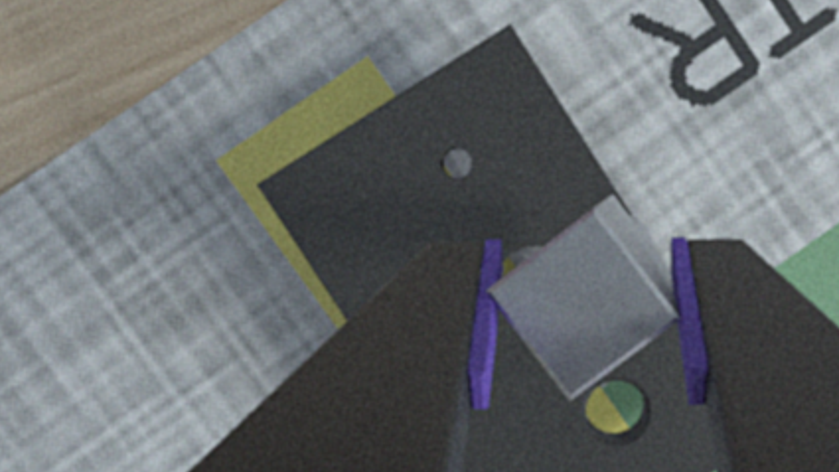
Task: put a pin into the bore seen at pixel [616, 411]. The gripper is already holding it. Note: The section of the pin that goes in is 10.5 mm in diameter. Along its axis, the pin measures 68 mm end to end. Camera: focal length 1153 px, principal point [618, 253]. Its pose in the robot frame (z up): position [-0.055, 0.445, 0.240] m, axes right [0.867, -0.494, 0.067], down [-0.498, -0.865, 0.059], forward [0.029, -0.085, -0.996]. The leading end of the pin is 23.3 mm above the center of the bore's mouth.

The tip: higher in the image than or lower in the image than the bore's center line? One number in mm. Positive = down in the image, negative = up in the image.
-32
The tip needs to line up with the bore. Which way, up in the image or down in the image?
down
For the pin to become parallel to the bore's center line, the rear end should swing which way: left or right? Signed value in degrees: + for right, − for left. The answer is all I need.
+7
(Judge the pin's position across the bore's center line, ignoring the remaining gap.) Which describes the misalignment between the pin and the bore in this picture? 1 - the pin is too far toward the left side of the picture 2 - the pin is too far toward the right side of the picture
1
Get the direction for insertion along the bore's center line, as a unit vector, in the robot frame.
[0.00, 0.00, -1.00]
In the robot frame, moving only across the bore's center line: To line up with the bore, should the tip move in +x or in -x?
-x
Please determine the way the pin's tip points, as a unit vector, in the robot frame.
[0.13, -0.03, -0.99]
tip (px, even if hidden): [620, 245]
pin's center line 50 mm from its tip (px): [595, 284]
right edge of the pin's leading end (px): [648, 246]
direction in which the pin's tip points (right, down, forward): [0.06, -0.10, 0.99]
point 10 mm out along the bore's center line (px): [620, 423]
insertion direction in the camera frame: [-0.07, -0.06, 1.00]
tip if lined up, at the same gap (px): [625, 439]
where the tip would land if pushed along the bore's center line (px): [611, 239]
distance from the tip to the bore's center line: 32 mm
